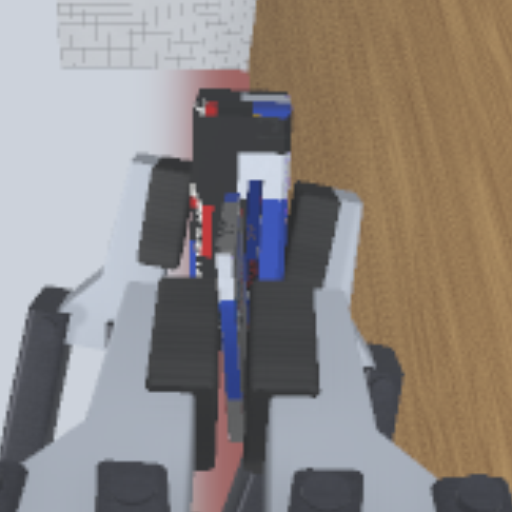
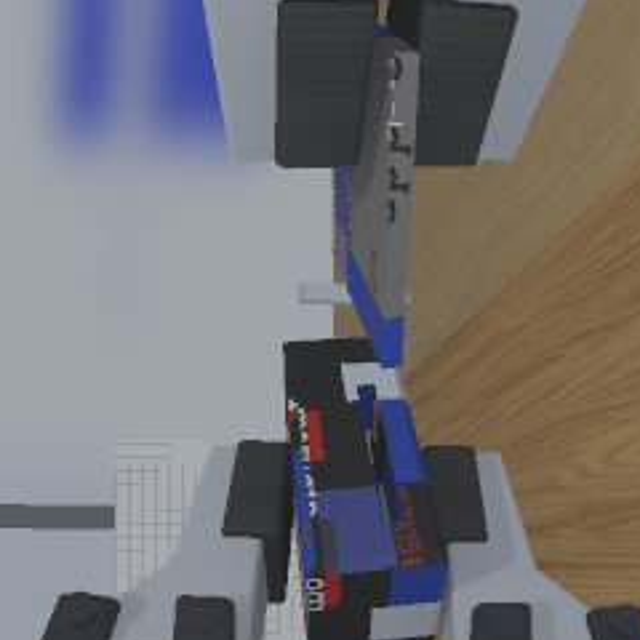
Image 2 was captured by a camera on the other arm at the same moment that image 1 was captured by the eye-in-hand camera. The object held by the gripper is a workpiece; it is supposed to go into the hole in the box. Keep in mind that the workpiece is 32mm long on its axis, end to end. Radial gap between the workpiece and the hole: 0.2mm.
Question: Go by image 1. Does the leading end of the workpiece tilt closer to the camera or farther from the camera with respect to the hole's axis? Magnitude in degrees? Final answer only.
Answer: 3° farther
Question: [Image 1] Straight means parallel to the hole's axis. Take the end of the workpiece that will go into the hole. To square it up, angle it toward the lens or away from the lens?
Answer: Toward the lens
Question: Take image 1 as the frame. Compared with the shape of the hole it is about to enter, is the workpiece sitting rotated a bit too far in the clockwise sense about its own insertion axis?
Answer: No
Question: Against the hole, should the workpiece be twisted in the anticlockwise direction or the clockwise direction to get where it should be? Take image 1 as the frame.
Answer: clockwise
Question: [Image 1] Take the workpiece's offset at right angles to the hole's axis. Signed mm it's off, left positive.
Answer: 2.2 mm
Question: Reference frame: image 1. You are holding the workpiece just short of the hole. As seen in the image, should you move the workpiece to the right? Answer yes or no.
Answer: Yes
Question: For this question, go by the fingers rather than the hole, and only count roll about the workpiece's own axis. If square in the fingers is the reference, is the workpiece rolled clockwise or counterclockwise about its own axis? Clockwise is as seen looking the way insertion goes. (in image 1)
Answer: Counterclockwise
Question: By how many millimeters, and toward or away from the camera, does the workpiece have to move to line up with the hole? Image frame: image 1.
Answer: 3.1 mm away from the camera.
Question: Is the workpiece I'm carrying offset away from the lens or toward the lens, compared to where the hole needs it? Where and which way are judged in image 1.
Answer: It's offset toward the lens.
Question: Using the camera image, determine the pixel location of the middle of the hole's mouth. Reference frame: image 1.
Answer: (252,250)
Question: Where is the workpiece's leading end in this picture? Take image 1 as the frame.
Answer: (238,271)
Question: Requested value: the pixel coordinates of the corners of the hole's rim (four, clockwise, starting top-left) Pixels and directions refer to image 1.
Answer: (247,180), (263,180), (256,317), (241,316)
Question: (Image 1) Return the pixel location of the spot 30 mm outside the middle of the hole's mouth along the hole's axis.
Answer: (252,317)
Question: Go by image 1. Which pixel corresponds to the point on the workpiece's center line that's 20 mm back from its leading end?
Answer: (234,316)
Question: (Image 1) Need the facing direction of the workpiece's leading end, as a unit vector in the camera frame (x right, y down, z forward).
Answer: [0.02, -0.30, 0.95]
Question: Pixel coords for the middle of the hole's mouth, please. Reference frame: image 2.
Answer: (378,447)
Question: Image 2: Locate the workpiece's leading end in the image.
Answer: (363,306)
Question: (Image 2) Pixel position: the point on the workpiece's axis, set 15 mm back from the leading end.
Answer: (366,184)
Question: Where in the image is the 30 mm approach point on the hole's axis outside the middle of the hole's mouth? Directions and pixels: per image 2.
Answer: (394,239)
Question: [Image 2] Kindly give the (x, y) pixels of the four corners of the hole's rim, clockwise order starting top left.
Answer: (356,385), (374,383), (404,520), (383,522)
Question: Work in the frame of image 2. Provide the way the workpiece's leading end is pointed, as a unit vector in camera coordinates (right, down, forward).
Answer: [-0.03, 0.73, 0.68]
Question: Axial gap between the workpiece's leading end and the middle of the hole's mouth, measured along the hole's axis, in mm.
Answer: 19.6 mm
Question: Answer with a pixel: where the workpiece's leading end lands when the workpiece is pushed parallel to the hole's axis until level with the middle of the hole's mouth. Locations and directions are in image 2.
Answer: (357,431)
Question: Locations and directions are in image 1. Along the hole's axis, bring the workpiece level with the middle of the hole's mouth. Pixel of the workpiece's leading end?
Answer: (239,232)
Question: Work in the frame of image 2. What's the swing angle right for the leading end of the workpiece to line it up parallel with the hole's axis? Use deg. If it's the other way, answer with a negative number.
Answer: -1
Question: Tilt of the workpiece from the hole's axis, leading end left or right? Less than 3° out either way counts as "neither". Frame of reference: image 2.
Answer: neither
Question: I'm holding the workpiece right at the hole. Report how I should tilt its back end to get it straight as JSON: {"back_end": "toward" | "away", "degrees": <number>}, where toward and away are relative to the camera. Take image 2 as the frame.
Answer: {"back_end": "toward", "degrees": 2}
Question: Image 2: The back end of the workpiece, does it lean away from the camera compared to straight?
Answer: Yes
